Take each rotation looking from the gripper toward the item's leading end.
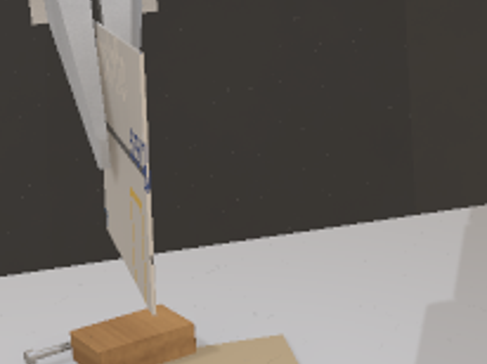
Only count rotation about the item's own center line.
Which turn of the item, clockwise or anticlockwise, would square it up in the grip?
clockwise
